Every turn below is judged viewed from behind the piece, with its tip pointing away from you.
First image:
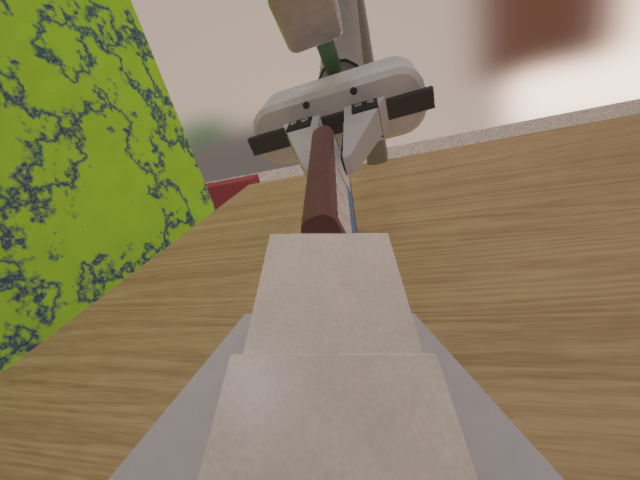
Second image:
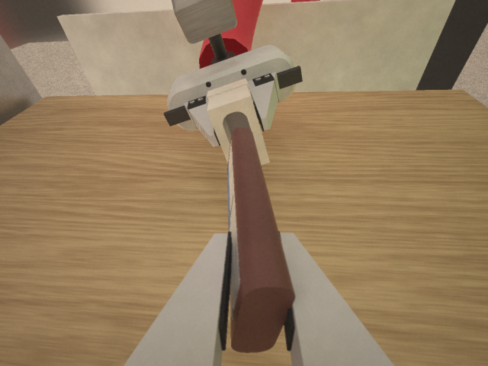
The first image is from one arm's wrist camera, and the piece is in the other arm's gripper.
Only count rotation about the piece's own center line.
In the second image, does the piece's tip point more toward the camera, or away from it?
away
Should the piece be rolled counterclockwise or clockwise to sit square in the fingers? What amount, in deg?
9° counterclockwise
